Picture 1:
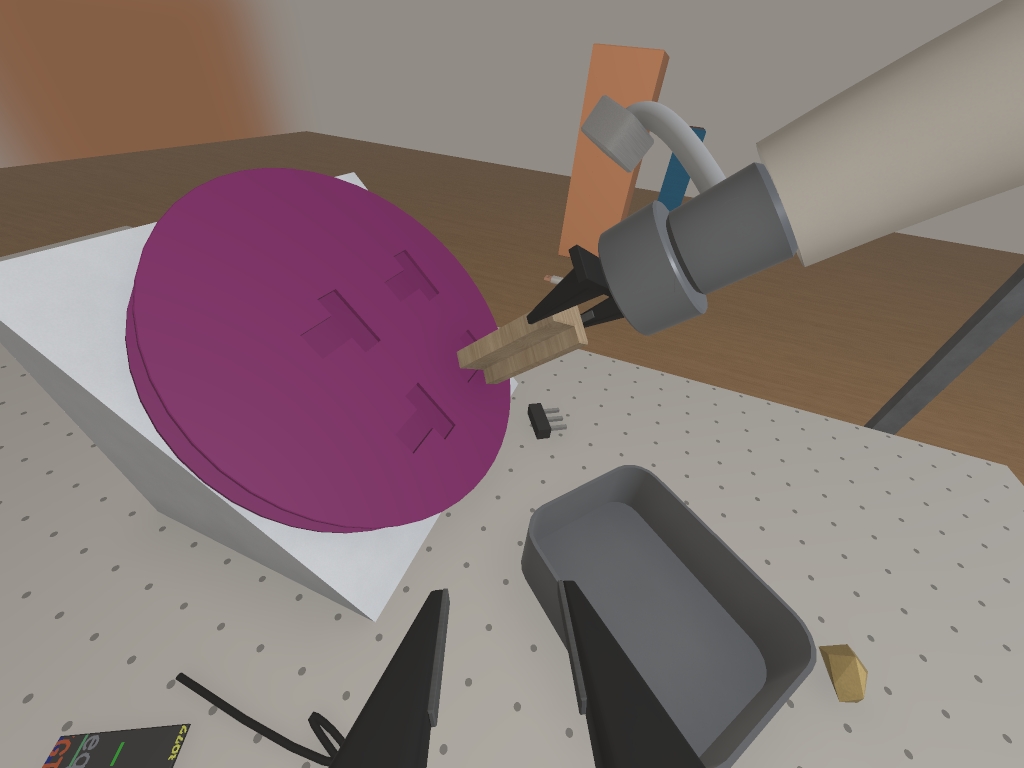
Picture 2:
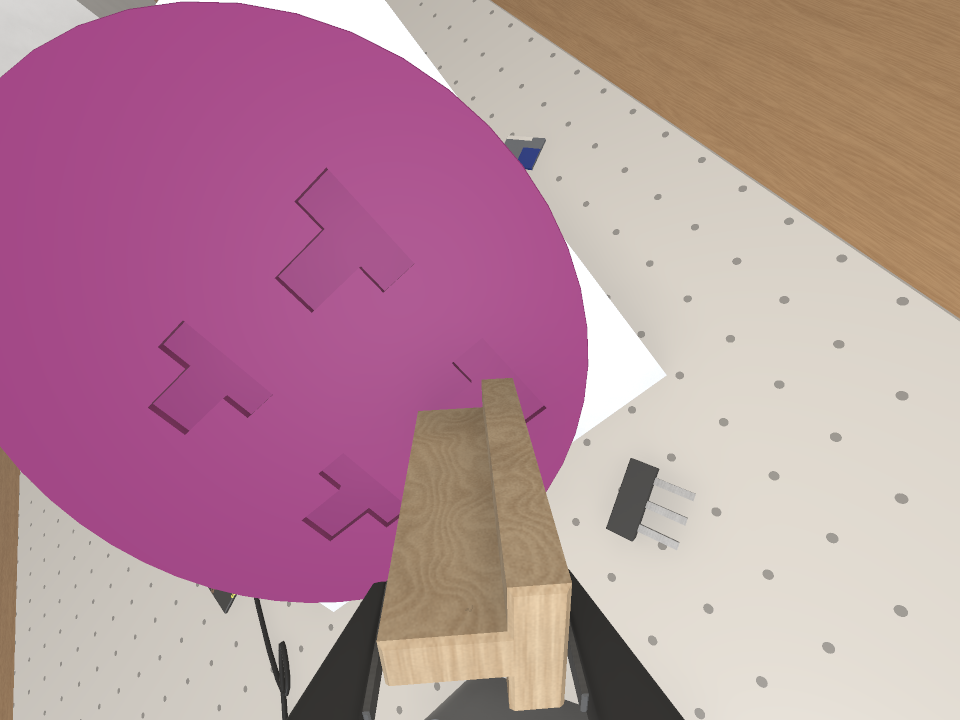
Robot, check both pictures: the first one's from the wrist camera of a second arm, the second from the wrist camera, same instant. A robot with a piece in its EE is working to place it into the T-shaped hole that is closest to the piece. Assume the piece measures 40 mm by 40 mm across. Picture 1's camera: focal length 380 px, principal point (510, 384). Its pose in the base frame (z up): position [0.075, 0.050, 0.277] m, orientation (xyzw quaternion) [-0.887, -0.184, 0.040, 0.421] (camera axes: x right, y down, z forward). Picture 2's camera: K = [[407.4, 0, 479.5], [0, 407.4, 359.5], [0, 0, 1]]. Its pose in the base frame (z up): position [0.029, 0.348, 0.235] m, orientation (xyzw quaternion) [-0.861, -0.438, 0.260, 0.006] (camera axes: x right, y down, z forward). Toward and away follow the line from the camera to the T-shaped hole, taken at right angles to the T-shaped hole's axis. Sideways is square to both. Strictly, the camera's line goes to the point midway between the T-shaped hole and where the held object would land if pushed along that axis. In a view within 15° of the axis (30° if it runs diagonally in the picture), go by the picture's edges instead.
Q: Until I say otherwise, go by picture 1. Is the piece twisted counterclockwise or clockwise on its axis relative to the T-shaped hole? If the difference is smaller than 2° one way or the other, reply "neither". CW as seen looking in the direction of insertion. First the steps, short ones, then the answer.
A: Across its tip, its midline runs from (470, 341) to (479, 382)
Matched to the T-shaped hole, that would run from (461, 344) to (487, 378)
So it's rolled about 38° clockwise
Answer: clockwise
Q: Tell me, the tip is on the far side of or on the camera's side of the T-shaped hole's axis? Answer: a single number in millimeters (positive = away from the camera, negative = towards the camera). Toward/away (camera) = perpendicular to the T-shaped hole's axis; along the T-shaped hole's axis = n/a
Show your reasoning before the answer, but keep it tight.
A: Picture 1: tip at (474, 362), T-shaped hole at (472, 360)
Picture 2: tip at (466, 421), T-shaped hole at (477, 404)
Let g be the gap along the axis, d the offset away from picture 1's camera, and s the offset downward in picture 1
s ≈ 1.9 mm
In picture 1 it looks 1.0 mm out along the axis: 0.75 g + 0.66 d = 1.0
In picture 2 it looks -5.0 mm across the axis (right is positive): 0.92 d + 0.38 s = -5.0
Solving: g = 6.8 mm, d = -6.2 mm
Answer: -6.2
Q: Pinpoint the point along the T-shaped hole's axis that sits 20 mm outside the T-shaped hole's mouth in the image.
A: (488, 352)
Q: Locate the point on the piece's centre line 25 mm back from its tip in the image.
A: (495, 351)
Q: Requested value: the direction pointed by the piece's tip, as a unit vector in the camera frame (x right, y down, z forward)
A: [-0.74, 0.31, 0.60]
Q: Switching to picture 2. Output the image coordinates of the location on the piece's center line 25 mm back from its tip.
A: (467, 456)
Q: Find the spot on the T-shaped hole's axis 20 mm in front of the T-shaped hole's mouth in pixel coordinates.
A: (478, 428)
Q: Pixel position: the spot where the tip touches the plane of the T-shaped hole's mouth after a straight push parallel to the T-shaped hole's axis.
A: (466, 413)
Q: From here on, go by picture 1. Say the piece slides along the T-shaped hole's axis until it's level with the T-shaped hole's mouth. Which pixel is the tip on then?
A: (469, 364)
